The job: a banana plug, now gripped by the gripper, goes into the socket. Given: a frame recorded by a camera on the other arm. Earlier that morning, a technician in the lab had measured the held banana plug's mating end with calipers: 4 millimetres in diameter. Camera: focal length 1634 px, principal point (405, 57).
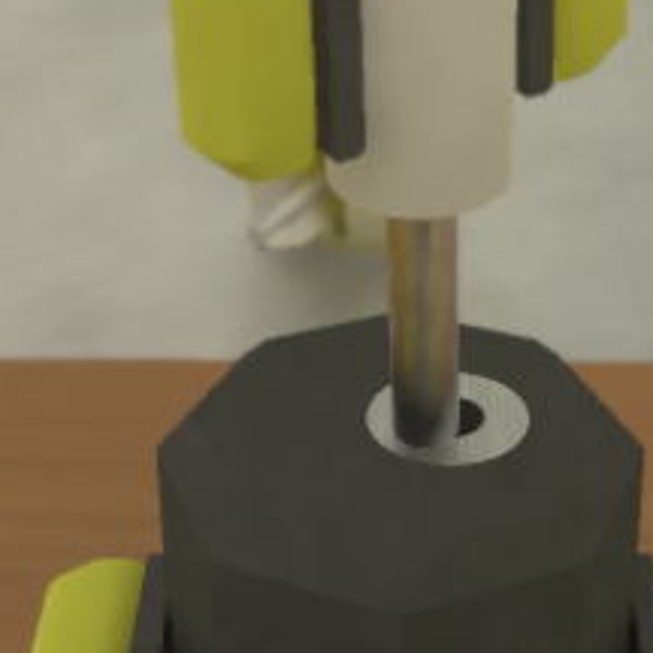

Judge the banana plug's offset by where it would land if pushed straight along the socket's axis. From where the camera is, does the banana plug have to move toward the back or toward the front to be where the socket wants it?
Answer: back
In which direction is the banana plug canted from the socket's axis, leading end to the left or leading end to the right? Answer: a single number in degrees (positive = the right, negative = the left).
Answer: 1.1
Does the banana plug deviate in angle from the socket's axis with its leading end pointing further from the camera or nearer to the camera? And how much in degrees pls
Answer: 3.4° further
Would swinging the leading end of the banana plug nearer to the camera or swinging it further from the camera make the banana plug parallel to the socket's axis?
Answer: Nearer
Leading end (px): (425, 434)
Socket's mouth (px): (447, 417)
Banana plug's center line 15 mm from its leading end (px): (421, 217)
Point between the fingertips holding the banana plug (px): (417, 109)
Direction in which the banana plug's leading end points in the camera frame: [0.02, 0.90, 0.43]
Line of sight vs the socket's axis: 55.8°
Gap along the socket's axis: 0.0002 m
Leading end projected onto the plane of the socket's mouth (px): (425, 437)
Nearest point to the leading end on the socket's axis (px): (447, 414)
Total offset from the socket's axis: 0.0025 m
